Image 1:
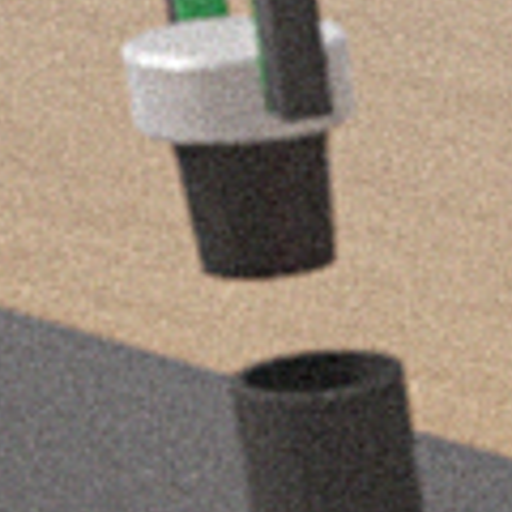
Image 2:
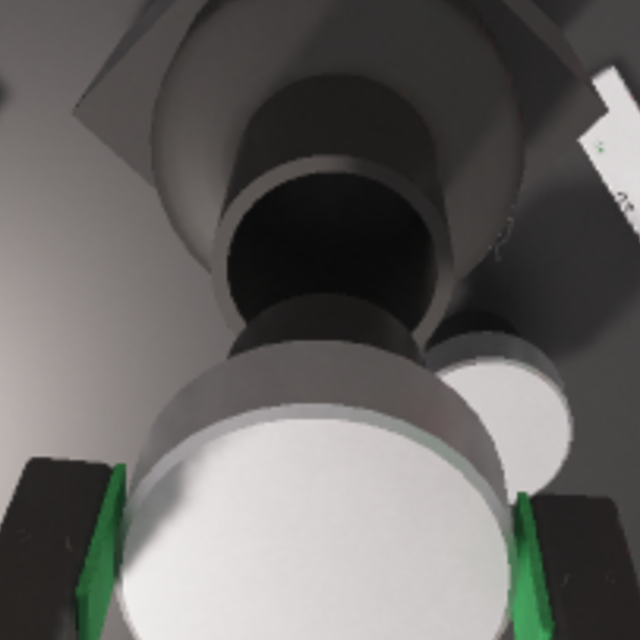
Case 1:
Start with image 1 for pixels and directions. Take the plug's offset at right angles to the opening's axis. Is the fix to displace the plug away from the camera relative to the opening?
Yes
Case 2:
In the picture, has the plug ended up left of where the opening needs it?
Yes
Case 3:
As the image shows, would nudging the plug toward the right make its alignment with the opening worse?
No
